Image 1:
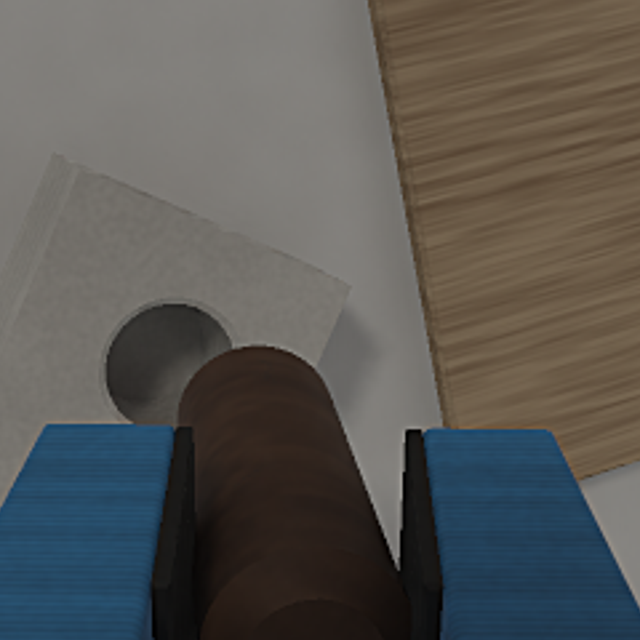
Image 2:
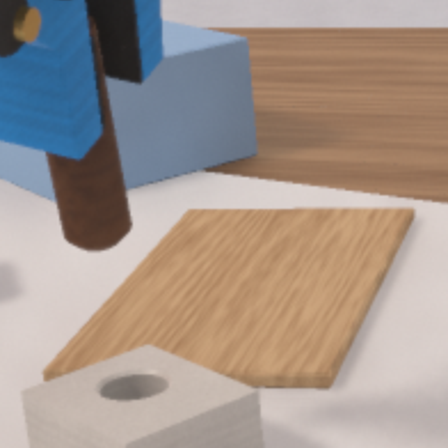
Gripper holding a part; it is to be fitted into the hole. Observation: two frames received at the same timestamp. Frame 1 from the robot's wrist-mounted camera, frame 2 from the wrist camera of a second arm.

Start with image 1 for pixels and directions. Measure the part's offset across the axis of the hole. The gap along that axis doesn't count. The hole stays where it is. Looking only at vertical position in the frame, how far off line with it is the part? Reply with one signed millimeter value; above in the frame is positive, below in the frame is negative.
+3 mm

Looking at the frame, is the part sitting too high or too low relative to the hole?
Too high

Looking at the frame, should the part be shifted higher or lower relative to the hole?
Lower

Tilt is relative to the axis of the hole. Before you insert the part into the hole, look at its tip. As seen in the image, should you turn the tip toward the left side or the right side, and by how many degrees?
The left side, 12 degrees

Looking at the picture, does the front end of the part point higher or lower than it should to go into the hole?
higher
